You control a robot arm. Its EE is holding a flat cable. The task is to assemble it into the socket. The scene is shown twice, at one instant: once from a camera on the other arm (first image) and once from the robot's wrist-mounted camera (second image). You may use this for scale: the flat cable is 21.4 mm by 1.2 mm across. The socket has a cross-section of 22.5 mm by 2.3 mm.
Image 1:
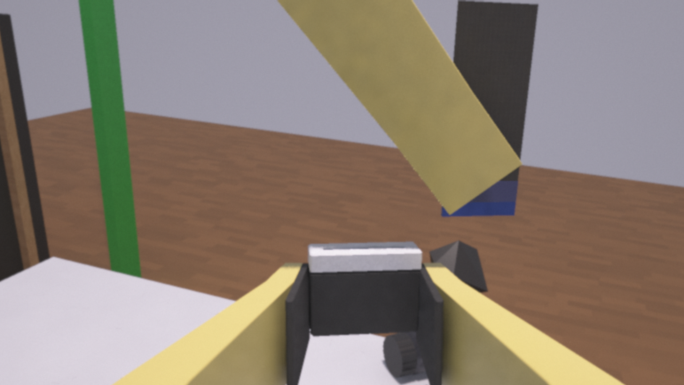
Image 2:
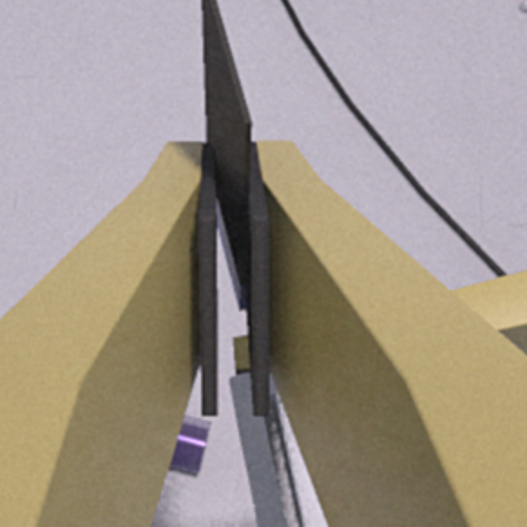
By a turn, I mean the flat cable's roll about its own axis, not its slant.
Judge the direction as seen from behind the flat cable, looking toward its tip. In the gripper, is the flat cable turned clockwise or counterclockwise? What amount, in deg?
Counterclockwise, 13°
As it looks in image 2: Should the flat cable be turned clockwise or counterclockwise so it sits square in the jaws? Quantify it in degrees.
Clockwise, 13°
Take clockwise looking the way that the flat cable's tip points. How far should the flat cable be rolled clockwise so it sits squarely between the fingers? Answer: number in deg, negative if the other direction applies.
13
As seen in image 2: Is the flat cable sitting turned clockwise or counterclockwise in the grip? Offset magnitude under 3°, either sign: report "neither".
Counterclockwise
